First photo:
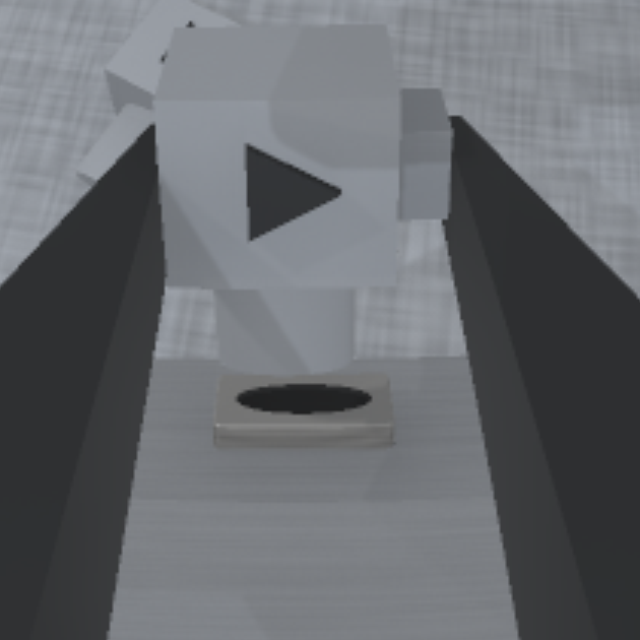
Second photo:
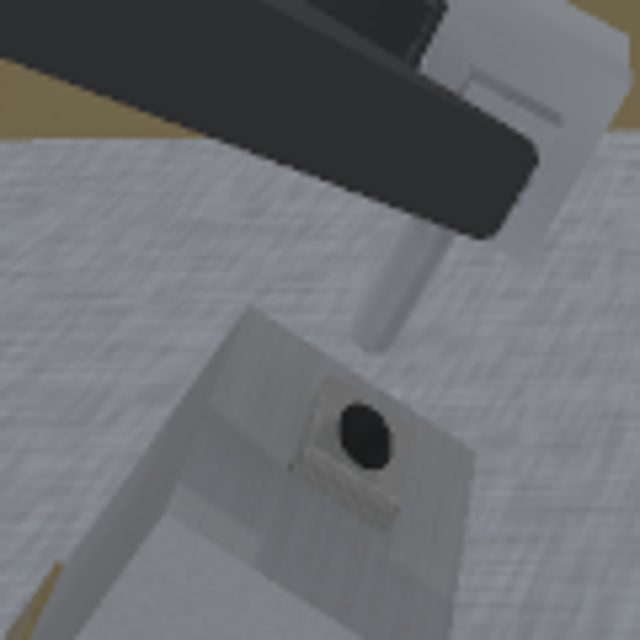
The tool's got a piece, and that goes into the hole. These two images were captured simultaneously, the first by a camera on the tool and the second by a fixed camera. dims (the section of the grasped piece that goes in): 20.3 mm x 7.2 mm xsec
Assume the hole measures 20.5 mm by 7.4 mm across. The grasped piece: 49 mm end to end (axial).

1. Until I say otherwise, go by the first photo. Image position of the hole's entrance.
[303, 398]

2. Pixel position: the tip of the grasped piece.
[286, 361]

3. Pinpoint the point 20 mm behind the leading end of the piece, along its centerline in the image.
[283, 251]

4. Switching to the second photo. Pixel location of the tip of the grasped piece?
[372, 330]

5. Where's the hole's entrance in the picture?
[365, 436]

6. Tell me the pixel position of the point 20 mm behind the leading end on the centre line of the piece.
[443, 204]

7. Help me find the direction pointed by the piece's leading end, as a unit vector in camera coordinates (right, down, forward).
[-0.49, 0.86, 0.14]

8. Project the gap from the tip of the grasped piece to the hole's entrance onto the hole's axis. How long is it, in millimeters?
12.0 mm

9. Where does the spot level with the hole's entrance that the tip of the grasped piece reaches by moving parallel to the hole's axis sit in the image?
[322, 400]

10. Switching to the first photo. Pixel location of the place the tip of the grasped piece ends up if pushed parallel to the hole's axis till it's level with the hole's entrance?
[286, 425]

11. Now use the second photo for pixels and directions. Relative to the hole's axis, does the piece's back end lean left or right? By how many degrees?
6° left

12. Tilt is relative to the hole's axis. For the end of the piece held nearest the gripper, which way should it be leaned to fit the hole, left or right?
right

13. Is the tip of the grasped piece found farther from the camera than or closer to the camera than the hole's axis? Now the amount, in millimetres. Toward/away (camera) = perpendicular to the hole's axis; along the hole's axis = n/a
1.7 mm farther

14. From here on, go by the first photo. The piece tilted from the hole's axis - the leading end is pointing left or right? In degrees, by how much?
1° right
